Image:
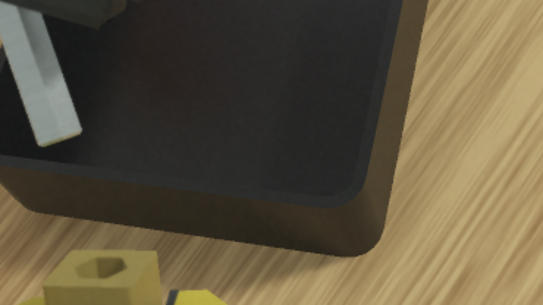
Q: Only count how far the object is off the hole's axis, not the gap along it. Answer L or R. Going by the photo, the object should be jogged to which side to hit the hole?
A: R

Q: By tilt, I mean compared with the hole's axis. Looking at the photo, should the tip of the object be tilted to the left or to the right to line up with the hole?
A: To the left.

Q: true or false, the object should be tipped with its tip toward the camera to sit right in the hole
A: false

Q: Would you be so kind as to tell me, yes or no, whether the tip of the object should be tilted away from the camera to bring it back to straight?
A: Yes
